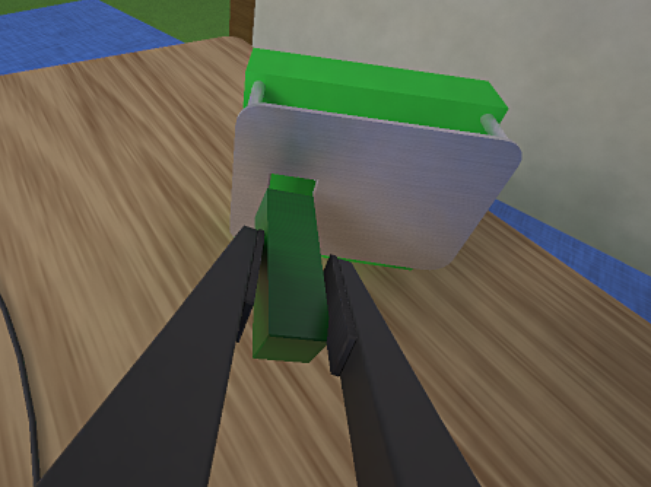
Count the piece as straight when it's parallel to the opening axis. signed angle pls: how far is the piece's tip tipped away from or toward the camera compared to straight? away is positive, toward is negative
-4°

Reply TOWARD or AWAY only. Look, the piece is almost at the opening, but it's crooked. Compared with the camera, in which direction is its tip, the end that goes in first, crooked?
TOWARD

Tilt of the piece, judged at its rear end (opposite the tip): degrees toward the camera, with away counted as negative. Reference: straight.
-4°

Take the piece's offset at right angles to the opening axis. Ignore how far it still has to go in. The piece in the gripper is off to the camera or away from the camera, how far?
To the camera, 3.5 mm.

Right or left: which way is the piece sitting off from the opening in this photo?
left

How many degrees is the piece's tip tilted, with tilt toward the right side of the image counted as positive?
-7°

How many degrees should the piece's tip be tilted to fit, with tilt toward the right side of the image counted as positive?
7°

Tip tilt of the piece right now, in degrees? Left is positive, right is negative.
+7°

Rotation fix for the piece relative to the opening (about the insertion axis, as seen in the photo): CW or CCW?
CCW
